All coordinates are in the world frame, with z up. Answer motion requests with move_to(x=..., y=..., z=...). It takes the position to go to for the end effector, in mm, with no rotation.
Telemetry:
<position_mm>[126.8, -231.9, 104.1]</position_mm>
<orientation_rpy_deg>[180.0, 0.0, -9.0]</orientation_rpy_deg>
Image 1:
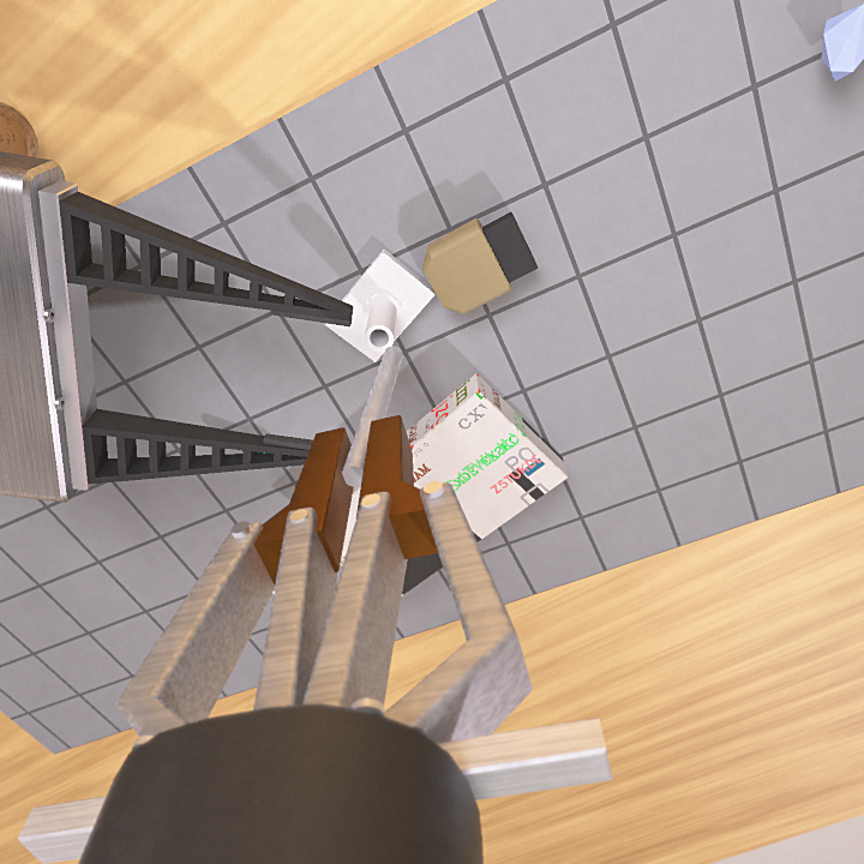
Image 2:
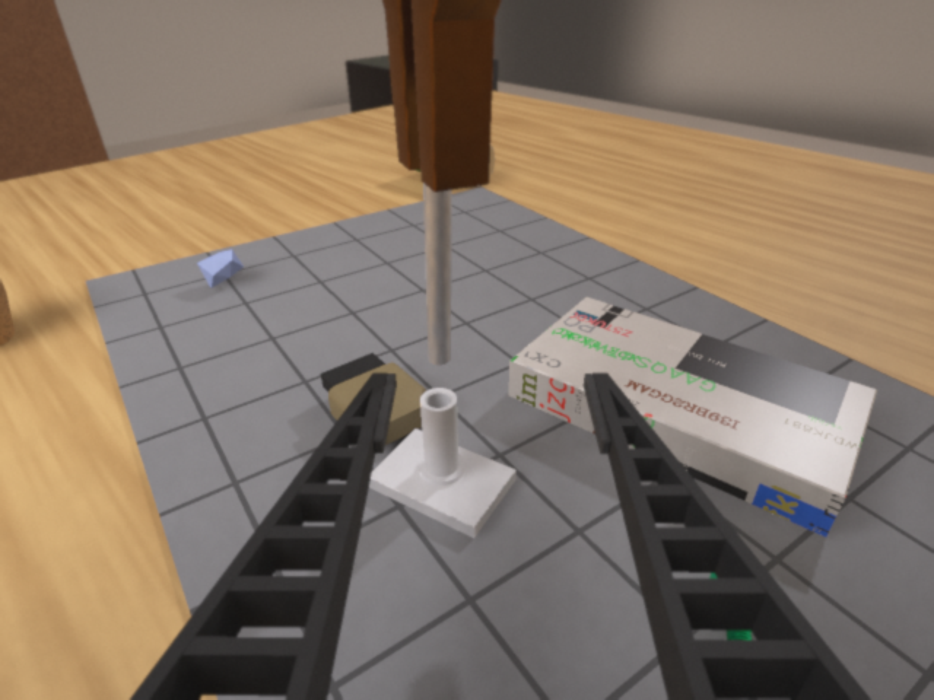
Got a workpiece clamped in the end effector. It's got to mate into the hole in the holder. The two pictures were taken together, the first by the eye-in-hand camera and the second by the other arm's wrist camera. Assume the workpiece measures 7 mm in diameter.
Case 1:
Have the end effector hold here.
move_to(x=126.8, y=-231.9, z=104.1)
